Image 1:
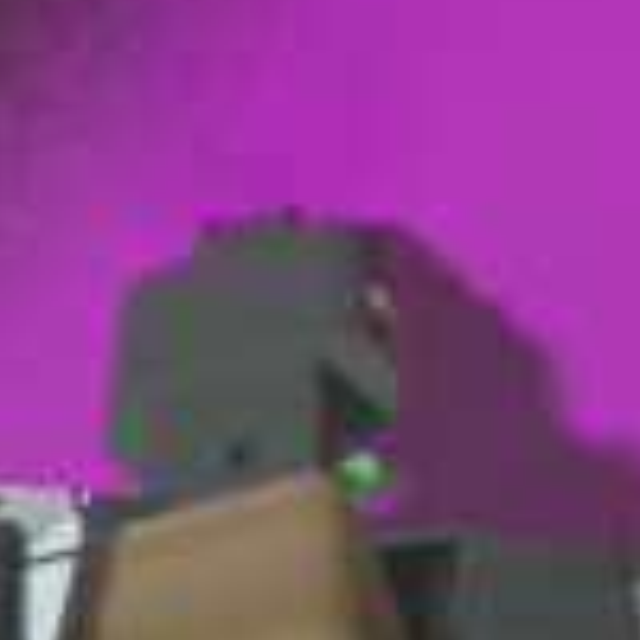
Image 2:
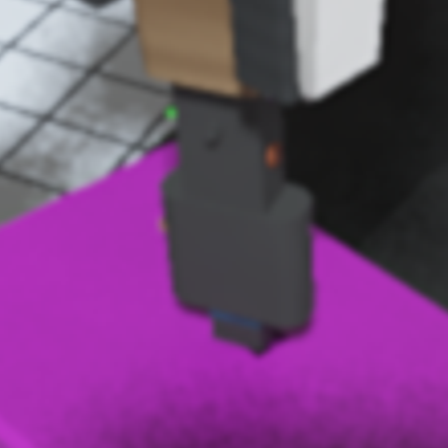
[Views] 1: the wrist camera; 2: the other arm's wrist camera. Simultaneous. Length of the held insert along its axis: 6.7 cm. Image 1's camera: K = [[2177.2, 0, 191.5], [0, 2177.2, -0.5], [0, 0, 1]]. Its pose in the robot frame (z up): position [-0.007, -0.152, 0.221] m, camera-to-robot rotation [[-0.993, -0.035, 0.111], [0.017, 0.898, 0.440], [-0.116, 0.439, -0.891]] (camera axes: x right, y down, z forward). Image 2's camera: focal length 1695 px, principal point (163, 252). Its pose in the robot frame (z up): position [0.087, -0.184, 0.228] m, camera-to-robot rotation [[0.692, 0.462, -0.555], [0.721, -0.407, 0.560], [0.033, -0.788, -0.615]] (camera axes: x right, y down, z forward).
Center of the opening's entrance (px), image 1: (253, 258)
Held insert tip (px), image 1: (252, 246)
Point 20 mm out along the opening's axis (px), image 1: (215, 482)
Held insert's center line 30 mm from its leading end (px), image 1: (244, 563)
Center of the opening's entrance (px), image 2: (253, 333)
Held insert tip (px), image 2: (245, 333)
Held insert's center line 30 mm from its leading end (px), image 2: (225, 82)
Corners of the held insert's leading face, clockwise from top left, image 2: (229, 315), (278, 328), (262, 352), (212, 339)
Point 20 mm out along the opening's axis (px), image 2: (267, 171)
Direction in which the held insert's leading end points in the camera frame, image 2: [0.09, 0.78, 0.62]
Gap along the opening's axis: 1 mm
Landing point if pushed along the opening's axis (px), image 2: (245, 337)
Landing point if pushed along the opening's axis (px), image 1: (253, 241)
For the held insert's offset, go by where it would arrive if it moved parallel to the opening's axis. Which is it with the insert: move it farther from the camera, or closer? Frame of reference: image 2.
Move it farther from the camera, 1 mm.
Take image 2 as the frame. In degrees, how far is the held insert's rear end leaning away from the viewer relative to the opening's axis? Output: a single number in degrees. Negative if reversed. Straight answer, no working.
-1
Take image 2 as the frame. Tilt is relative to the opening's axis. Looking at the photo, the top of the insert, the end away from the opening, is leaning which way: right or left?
left
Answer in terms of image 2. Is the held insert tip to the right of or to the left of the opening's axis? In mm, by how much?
Left, 1 mm
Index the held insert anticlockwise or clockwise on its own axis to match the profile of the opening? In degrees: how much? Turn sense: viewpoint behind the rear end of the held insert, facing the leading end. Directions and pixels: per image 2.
Clockwise, 21°
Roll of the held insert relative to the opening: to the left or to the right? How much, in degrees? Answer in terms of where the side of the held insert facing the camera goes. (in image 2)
Right, 21°
